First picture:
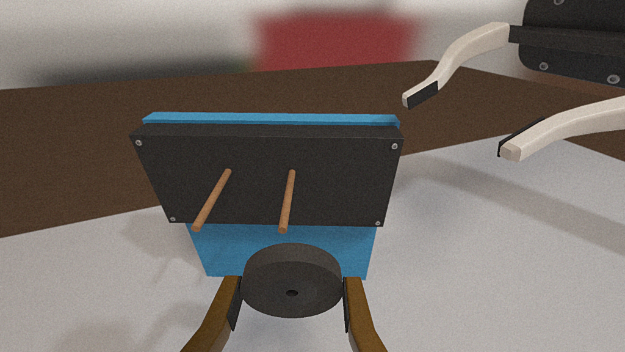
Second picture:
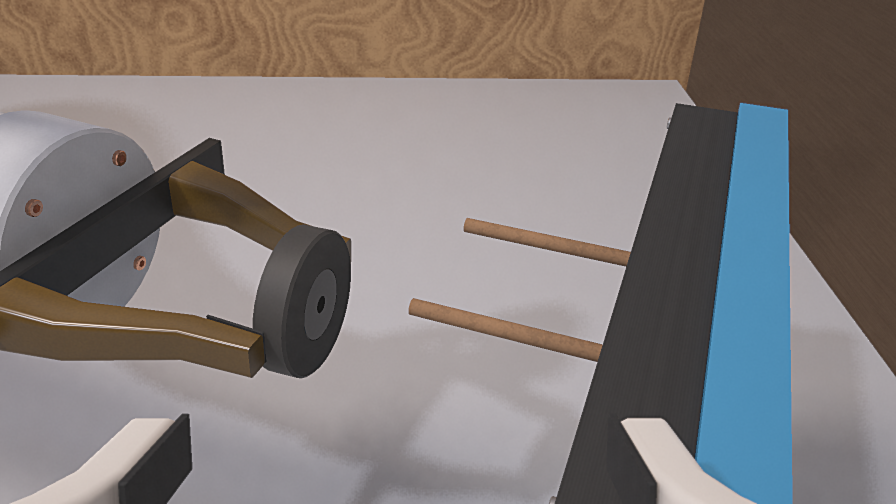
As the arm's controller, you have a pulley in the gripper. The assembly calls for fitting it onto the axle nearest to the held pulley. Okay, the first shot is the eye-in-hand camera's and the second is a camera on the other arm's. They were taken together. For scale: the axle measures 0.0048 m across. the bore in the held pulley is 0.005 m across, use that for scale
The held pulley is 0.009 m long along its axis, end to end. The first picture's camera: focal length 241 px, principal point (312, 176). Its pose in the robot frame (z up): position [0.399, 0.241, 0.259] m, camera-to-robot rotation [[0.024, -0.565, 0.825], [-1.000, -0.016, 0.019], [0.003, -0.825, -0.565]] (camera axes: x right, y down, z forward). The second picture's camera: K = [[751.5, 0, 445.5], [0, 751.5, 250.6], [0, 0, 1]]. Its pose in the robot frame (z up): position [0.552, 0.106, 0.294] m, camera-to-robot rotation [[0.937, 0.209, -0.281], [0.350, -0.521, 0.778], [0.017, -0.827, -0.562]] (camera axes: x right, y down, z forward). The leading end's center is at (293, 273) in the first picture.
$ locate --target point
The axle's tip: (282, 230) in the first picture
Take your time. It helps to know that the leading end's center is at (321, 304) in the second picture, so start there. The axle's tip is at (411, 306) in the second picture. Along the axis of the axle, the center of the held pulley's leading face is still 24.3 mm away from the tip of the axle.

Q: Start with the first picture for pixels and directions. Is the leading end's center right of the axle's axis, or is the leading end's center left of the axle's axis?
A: Right
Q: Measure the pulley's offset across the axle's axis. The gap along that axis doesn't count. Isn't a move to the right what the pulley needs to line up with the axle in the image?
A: No
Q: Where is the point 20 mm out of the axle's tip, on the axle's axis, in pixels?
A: (276, 263)
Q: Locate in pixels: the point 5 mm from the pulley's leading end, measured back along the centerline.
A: (292, 283)
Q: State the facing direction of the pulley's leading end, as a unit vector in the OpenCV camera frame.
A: [-0.02, -0.57, 0.82]
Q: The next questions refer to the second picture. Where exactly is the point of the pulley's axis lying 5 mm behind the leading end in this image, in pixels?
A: (305, 301)
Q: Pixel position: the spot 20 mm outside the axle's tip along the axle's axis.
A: (347, 290)
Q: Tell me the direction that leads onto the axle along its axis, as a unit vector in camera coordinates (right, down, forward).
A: [0.94, 0.21, -0.28]
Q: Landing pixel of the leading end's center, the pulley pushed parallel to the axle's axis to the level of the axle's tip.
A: (400, 325)
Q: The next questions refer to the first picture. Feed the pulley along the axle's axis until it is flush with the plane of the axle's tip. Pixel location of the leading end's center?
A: (297, 231)
